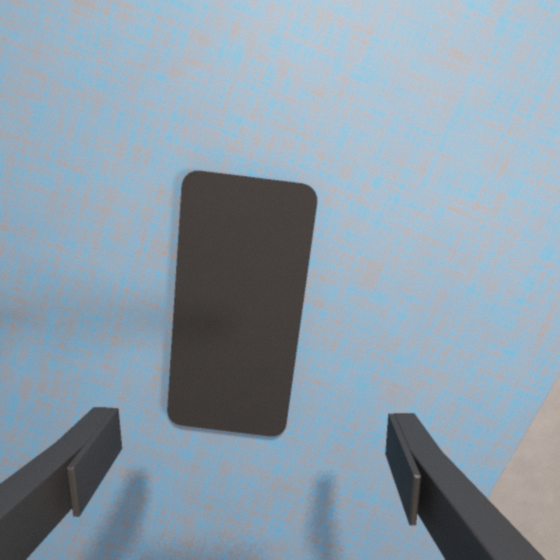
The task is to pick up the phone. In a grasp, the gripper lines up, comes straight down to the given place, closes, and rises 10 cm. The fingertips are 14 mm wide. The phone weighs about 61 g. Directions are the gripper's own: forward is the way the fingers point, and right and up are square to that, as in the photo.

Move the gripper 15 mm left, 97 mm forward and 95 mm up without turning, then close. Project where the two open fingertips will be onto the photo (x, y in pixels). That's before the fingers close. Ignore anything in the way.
(153, 135) and (323, 135)

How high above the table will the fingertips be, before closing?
6 mm

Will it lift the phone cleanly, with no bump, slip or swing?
No.

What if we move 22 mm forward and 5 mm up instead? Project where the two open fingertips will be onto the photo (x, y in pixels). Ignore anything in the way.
(144, 380) and (373, 384)

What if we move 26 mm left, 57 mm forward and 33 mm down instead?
(121, 420) and (297, 424)

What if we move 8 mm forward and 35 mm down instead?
(138, 506) and (374, 512)

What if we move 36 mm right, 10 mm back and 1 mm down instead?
(234, 454) and (524, 460)

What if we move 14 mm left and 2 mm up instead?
(76, 420) and (341, 425)

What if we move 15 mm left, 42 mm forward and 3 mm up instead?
(124, 361) and (326, 364)
